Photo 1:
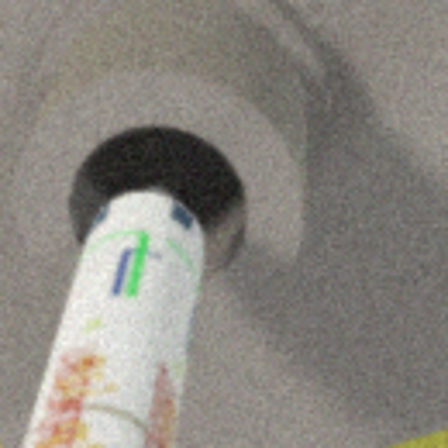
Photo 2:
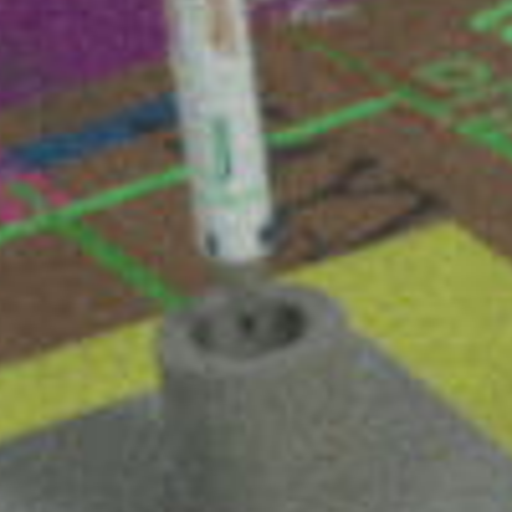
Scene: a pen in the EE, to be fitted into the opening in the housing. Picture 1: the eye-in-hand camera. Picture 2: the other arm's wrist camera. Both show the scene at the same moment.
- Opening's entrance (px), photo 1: (158, 211)
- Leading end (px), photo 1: (160, 187)
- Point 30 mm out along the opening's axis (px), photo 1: (121, 374)
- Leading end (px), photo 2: (249, 335)
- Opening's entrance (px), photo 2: (249, 327)
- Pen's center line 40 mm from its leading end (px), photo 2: (207, 33)
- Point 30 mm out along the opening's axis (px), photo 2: (218, 106)
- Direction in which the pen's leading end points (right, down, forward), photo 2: [0.09, 0.89, 0.45]
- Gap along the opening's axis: 0.2 mm
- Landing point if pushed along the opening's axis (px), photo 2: (249, 336)
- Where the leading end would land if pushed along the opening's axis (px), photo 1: (160, 186)

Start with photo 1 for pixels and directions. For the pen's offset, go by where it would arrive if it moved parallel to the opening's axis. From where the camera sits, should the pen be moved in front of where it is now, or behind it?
behind

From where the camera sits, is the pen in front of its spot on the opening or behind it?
in front

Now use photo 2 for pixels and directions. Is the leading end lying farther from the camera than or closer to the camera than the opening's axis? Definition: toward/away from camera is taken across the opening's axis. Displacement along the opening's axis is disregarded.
Closer

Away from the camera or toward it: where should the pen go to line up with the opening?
Away from it
